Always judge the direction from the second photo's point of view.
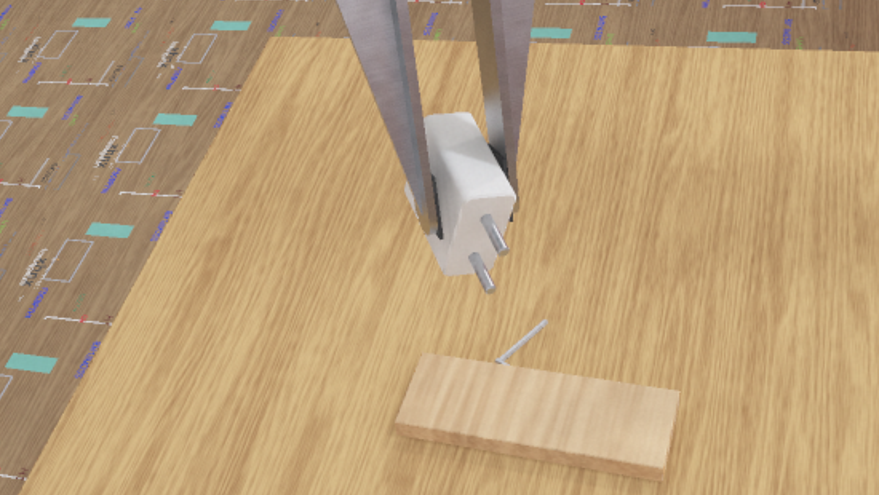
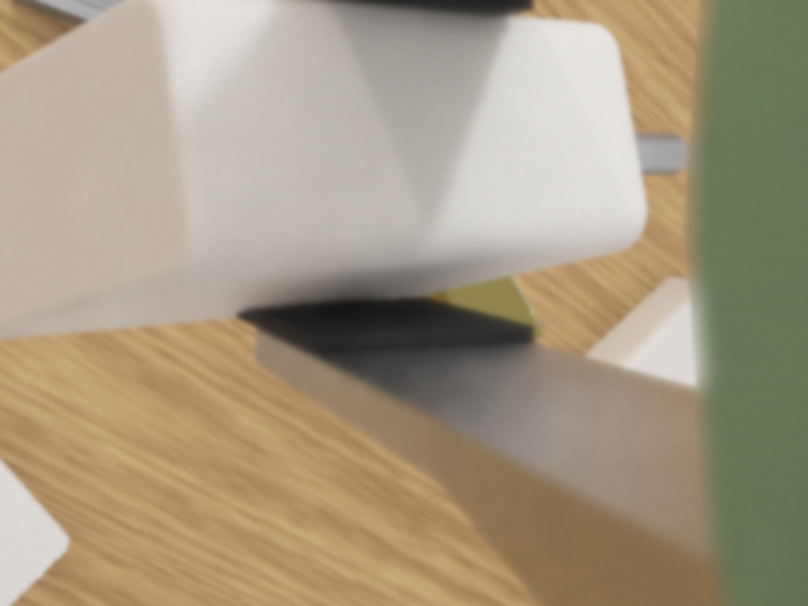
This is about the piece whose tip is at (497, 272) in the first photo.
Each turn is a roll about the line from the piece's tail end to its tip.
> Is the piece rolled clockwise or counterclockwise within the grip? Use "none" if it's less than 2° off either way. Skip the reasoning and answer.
counterclockwise
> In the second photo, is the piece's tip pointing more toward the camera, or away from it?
away
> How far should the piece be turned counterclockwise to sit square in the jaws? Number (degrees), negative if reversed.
-13
